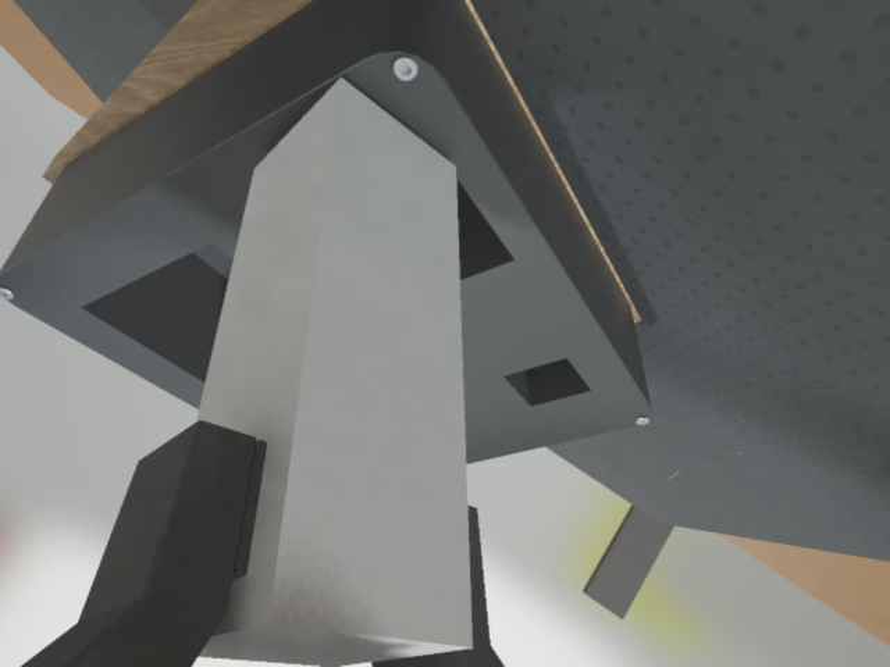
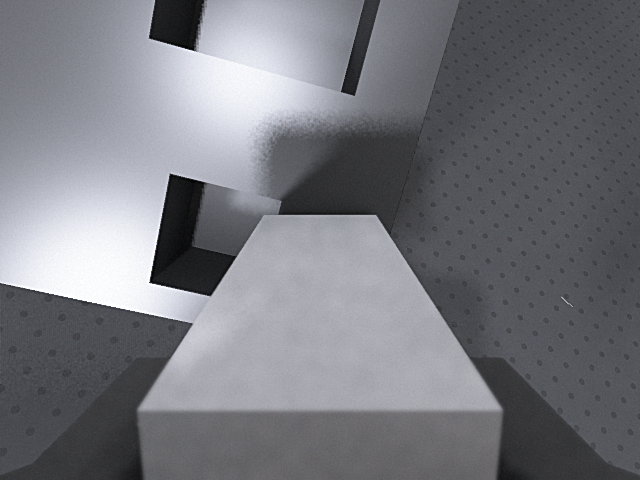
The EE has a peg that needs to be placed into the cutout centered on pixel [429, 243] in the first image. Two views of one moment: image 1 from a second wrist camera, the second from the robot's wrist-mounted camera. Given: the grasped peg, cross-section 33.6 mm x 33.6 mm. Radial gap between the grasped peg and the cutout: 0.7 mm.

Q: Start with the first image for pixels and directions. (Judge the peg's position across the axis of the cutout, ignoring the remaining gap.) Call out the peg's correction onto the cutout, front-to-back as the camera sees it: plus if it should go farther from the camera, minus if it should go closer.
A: +25.2 mm
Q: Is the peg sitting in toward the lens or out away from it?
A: in
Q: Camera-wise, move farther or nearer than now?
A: Farther
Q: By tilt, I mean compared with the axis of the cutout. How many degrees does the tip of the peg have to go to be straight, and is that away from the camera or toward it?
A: 3°, away from the camera
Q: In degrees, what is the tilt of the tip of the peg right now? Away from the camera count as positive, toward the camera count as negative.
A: -3°
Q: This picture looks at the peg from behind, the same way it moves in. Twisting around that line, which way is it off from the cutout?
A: Counterclockwise.
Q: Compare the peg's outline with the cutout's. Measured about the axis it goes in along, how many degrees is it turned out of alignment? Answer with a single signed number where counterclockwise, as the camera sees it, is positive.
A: +15 degrees
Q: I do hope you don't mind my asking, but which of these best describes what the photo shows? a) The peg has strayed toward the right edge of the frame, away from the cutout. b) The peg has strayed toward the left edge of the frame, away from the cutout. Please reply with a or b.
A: b
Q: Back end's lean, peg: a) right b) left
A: a
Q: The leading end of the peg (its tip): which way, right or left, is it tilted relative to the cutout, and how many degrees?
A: Left, 3°
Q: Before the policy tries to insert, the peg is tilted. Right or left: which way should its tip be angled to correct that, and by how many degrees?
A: Right, 3 degrees
